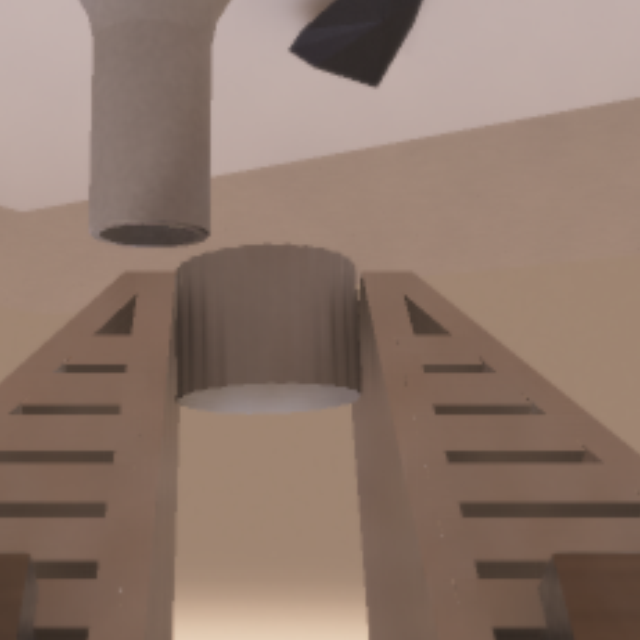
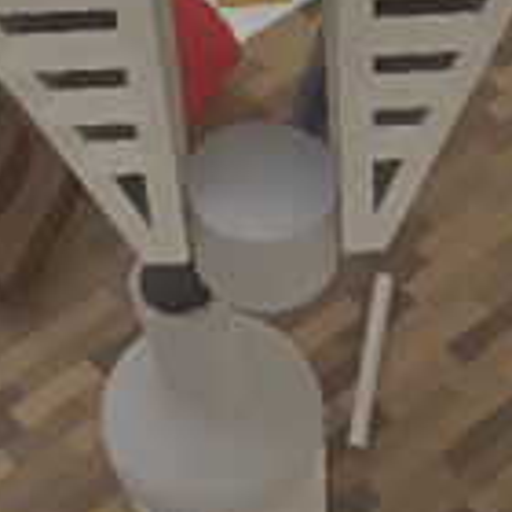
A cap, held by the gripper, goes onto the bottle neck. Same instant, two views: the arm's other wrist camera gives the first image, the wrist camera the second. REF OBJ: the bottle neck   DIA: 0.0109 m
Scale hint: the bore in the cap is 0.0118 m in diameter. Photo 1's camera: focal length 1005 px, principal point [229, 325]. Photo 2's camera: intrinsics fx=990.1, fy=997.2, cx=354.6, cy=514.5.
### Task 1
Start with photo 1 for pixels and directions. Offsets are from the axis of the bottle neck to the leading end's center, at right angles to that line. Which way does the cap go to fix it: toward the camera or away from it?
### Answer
Away from the camera, 0.8 mm.

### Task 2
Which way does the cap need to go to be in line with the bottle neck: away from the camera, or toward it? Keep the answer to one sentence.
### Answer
It needs to go away from the camera.

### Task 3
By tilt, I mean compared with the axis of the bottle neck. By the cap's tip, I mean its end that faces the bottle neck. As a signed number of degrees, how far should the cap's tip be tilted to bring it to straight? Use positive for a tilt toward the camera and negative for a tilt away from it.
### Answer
+6°

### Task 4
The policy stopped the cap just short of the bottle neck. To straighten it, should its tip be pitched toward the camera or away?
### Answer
Its tip should be pitched toward the camera.

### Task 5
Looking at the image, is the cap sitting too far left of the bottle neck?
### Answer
No

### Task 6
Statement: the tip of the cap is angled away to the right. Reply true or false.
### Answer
false

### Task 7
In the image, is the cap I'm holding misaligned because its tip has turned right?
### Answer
No
